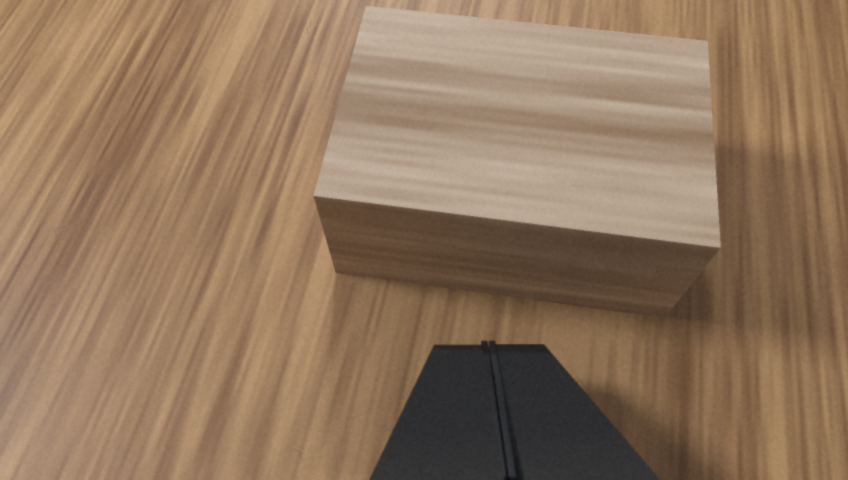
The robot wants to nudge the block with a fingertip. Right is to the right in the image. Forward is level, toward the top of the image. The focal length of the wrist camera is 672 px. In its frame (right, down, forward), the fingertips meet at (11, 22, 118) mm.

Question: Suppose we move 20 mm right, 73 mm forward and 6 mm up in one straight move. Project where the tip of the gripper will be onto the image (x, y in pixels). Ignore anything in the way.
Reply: (562, 33)

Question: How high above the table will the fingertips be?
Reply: 15 mm

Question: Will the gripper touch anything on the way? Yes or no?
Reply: Yes

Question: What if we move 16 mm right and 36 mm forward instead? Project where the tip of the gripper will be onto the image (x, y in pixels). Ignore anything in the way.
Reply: (557, 191)

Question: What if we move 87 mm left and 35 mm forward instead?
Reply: (48, 197)

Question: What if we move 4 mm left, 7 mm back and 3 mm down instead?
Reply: (464, 409)
